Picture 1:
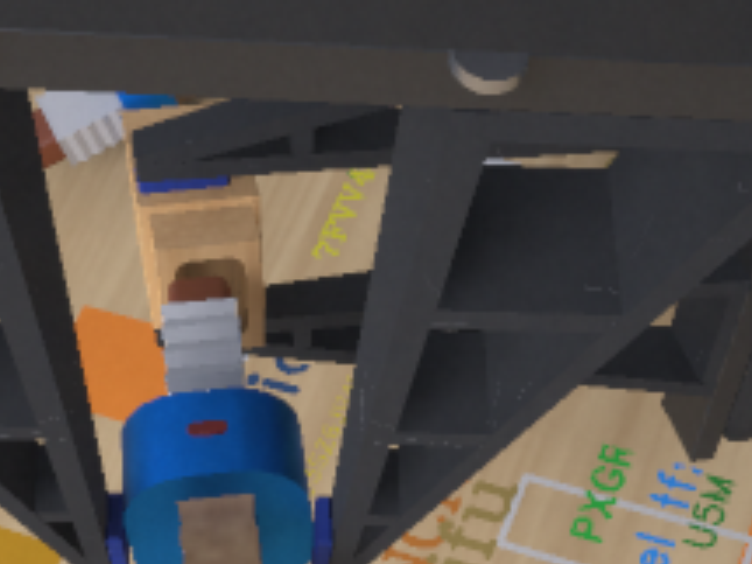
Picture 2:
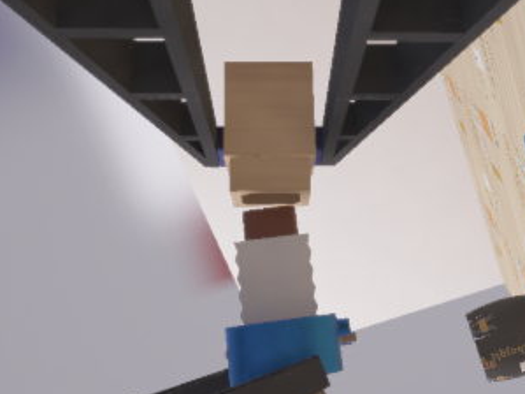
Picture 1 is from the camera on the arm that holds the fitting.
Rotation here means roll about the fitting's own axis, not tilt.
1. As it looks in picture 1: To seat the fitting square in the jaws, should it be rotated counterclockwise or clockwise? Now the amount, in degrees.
clockwise, 5°
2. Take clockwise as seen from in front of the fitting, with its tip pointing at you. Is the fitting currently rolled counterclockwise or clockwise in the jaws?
clockwise
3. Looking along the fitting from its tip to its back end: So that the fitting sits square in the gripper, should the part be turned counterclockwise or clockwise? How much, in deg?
counterclockwise, 5°
